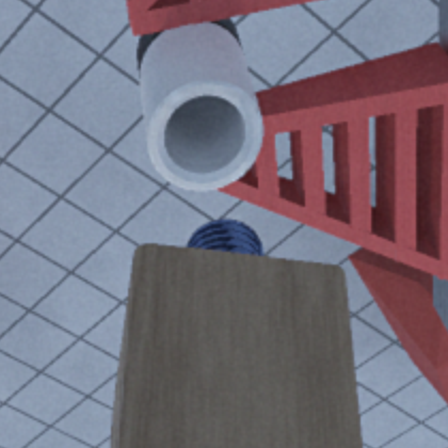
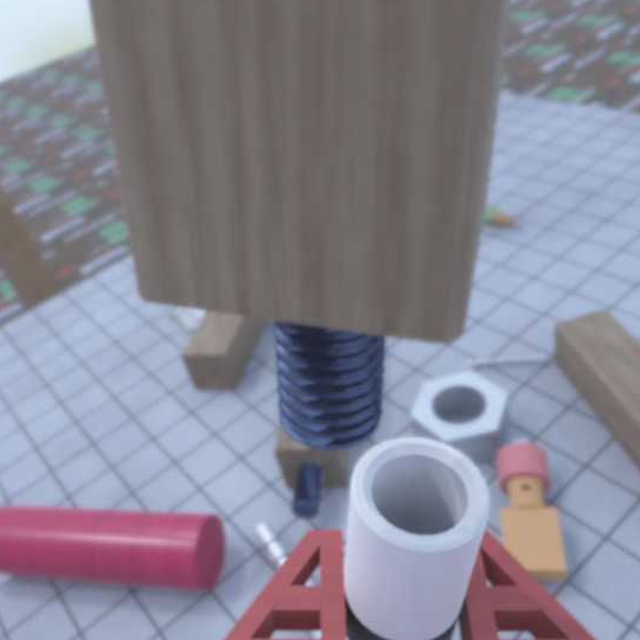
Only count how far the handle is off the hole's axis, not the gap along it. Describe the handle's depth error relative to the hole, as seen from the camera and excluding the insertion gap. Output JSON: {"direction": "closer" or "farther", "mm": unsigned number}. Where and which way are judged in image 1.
{"direction": "farther", "mm": 9.9}

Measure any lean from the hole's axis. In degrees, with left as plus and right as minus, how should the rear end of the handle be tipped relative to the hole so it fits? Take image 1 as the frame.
-6°
